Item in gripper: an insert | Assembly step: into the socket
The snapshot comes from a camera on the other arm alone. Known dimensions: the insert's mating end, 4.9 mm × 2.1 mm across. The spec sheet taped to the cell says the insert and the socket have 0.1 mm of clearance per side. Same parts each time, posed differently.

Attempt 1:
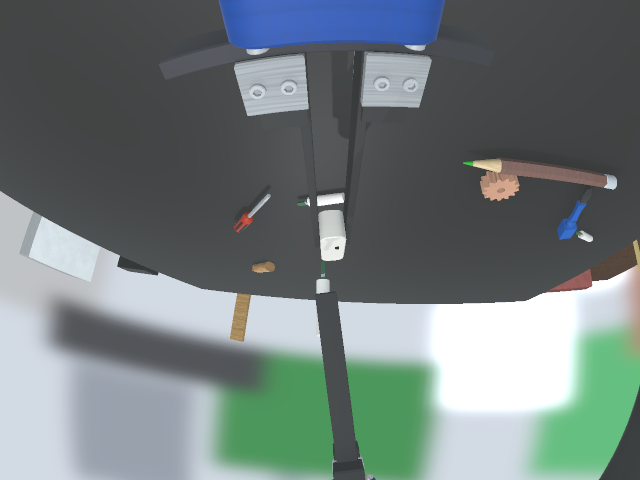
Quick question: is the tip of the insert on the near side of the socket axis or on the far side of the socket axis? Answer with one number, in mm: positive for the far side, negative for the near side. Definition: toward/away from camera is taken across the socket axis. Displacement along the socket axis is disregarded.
+7.2

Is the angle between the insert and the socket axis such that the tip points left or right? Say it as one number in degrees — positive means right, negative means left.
+4

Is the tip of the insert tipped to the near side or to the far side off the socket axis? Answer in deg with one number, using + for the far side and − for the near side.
+7

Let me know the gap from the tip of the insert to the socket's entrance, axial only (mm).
5.8

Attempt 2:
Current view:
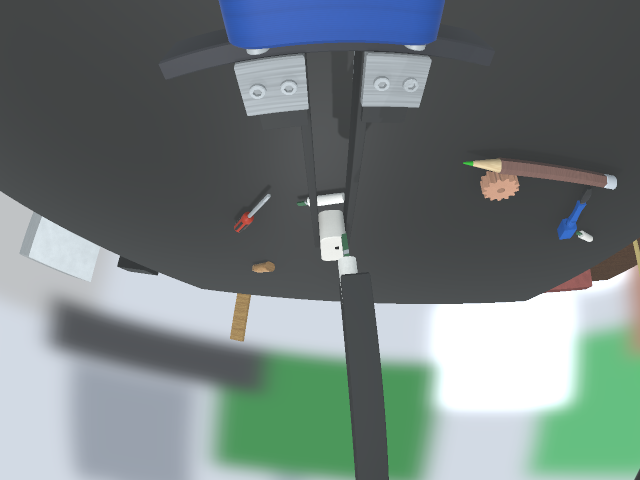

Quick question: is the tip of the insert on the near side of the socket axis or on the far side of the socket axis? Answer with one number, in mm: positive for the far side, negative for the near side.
-34.8

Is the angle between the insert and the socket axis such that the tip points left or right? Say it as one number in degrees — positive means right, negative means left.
0

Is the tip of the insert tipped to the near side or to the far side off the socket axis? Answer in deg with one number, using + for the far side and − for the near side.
+3

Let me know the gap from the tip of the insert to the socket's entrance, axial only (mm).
8.3

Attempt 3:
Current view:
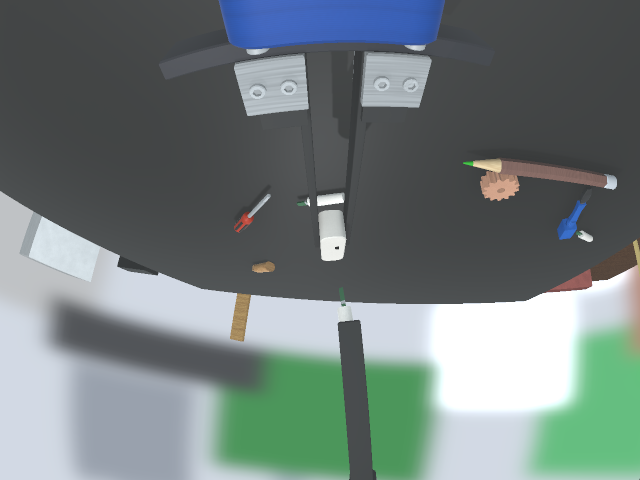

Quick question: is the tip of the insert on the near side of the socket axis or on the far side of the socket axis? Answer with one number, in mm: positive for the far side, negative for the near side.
+3.2

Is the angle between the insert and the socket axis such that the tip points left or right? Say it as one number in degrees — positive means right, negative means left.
-3

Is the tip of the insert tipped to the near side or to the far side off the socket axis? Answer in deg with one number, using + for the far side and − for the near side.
+9

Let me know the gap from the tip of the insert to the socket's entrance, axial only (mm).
22.6

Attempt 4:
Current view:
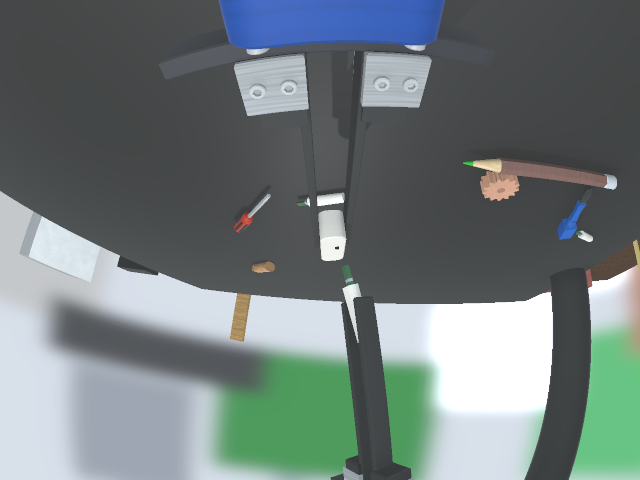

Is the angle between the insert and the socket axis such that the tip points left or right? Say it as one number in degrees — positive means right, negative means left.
-9

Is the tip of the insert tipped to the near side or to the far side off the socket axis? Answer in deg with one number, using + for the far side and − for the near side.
-4

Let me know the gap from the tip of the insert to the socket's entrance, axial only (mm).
11.0

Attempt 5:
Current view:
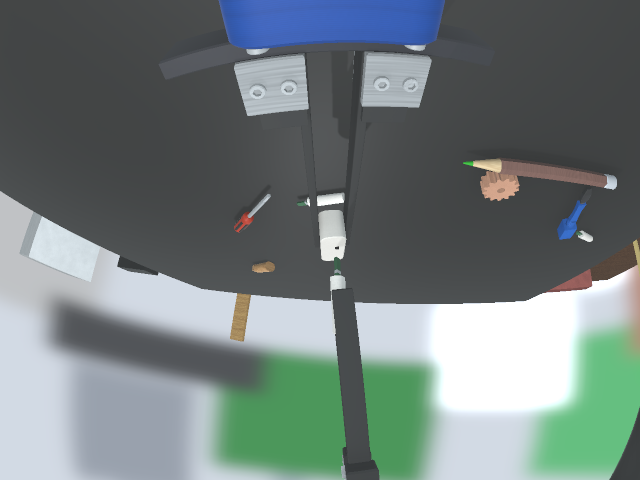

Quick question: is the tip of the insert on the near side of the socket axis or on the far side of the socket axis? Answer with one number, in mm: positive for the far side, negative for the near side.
+2.8

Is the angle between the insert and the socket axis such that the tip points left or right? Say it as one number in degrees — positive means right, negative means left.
+3

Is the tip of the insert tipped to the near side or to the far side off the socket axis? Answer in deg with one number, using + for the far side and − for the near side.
+1

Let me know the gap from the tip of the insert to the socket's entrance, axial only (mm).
5.0

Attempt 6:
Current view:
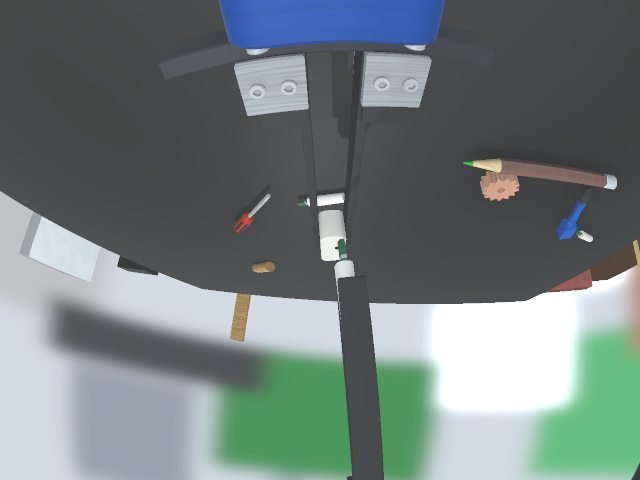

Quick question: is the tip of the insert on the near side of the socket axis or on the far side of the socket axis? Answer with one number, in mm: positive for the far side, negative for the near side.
-29.6

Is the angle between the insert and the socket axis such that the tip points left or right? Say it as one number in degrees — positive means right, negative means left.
-1

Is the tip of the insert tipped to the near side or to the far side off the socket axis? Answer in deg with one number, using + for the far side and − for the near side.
+4

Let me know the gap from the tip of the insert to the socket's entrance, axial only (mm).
8.3
